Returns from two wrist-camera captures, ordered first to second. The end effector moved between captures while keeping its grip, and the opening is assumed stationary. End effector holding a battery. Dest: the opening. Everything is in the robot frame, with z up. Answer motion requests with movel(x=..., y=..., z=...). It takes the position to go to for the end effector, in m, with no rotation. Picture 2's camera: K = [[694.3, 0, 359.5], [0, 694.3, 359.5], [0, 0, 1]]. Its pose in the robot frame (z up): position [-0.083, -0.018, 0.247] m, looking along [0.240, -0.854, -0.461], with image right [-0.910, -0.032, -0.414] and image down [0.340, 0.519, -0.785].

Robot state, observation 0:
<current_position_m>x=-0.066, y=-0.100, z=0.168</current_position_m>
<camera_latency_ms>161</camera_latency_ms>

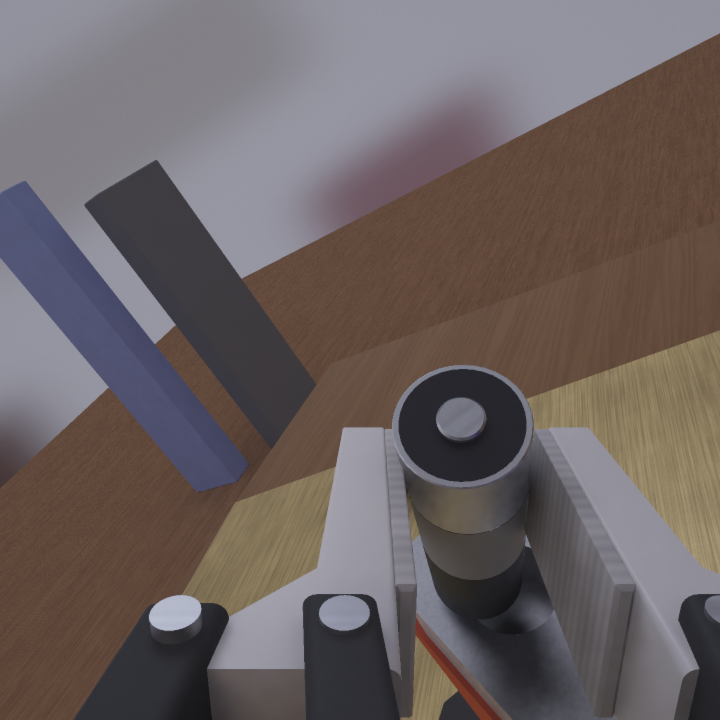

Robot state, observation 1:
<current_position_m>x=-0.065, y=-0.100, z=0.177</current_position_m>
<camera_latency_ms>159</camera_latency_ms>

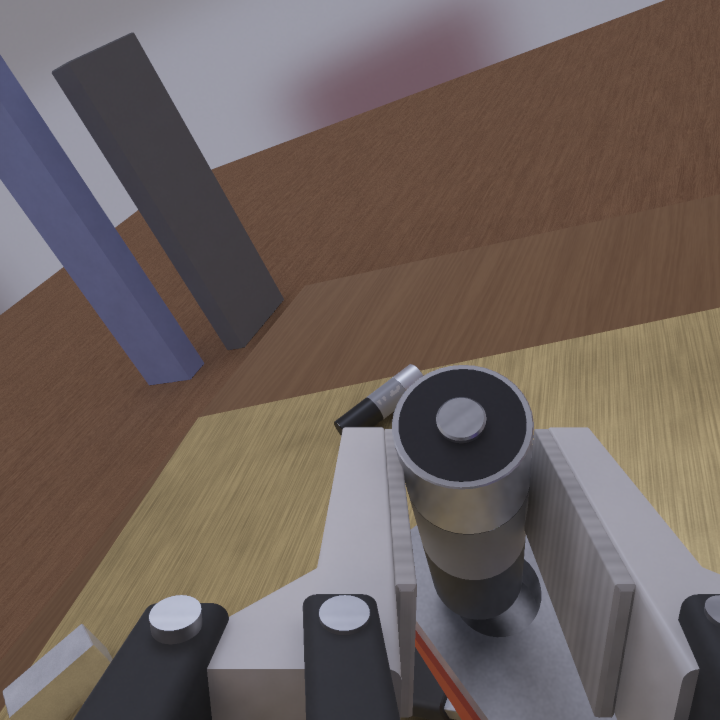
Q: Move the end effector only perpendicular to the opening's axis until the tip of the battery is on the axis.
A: movel(x=-0.068, y=-0.099, z=0.176)

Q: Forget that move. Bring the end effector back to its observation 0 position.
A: movel(x=-0.066, y=-0.100, z=0.168)
